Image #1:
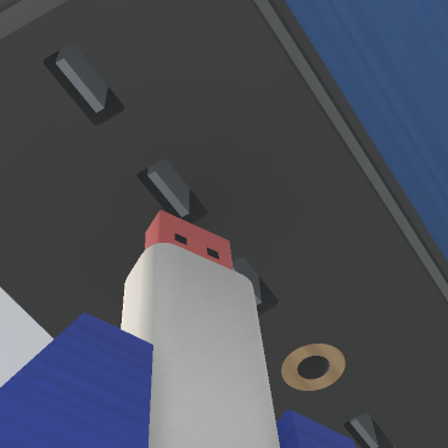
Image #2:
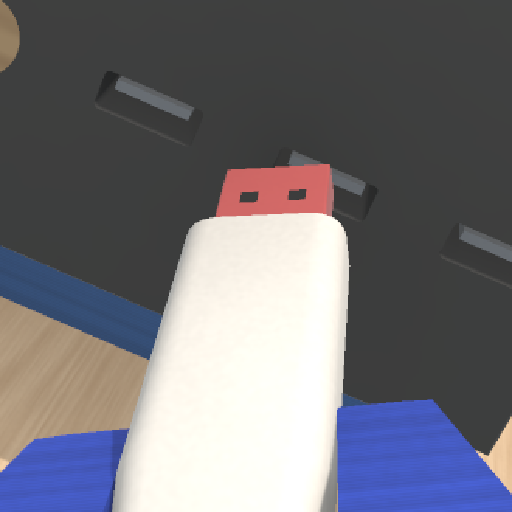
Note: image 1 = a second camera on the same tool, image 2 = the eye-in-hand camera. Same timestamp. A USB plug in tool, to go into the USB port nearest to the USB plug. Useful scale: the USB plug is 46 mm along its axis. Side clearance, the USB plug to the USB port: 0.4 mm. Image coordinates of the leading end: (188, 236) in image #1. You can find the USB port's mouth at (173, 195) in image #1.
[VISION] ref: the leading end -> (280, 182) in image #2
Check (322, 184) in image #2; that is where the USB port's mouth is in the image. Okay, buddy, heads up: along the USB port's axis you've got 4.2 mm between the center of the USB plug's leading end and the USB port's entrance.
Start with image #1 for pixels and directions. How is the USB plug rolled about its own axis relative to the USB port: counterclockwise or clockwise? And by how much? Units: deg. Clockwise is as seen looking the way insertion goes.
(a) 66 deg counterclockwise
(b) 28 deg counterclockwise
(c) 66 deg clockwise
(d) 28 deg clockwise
b
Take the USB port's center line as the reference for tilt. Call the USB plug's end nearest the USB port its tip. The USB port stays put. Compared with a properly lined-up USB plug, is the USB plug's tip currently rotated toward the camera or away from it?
The tip is rotated 8° away from the camera.
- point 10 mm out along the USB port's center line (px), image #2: (311, 229)
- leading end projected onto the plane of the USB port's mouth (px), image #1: (187, 218)
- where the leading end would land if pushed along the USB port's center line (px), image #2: (286, 164)
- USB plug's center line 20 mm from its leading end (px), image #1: (191, 325)
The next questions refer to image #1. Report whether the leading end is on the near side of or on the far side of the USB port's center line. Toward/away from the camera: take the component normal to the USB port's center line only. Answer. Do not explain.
far side
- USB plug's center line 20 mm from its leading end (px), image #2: (259, 306)
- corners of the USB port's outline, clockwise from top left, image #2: (282, 145), (379, 188), (362, 223), (265, 181)
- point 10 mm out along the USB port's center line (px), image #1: (172, 239)
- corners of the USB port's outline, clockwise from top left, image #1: (135, 174), (165, 157), (210, 214), (181, 230)
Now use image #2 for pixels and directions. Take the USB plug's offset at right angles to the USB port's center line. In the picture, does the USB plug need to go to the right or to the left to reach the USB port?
It needs to go to the right.
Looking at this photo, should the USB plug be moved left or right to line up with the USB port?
It should be moved right.
